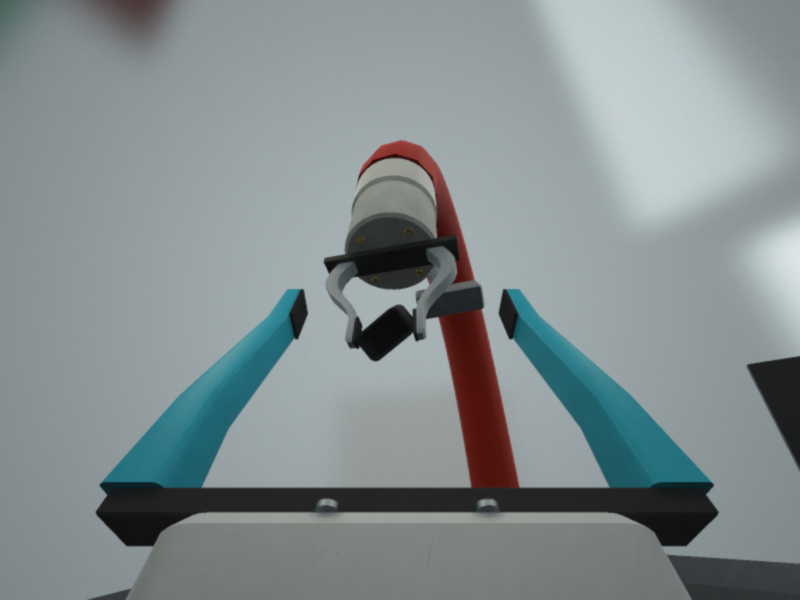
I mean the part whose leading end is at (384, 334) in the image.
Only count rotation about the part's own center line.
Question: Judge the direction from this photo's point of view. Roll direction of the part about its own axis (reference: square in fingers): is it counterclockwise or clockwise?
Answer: counterclockwise
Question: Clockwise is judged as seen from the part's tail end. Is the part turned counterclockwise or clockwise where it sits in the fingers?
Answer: clockwise
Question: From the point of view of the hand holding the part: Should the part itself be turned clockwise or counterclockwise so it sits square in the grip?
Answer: counterclockwise
